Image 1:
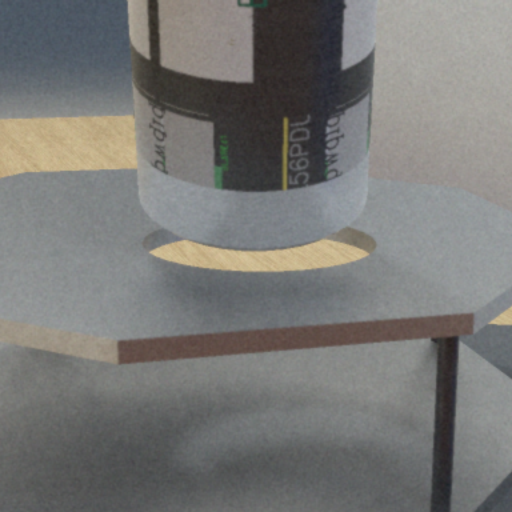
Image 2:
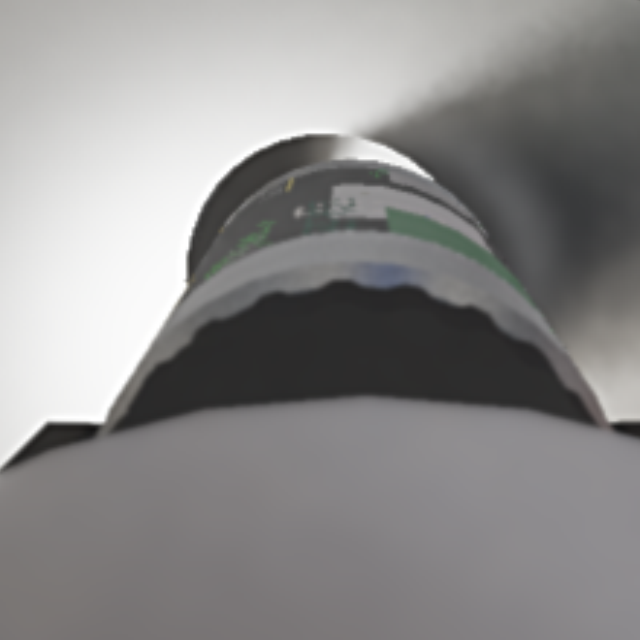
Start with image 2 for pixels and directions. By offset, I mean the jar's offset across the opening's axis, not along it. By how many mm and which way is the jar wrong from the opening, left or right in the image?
9.1 mm right

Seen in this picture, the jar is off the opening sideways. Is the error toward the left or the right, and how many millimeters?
Toward the right, 9.1 mm

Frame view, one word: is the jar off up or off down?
down

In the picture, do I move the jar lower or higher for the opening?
Move it higher in the picture.

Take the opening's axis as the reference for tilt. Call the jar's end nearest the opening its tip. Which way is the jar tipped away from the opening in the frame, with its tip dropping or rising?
dropping

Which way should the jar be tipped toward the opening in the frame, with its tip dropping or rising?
rising

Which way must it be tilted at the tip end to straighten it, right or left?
right

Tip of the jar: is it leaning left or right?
Left.
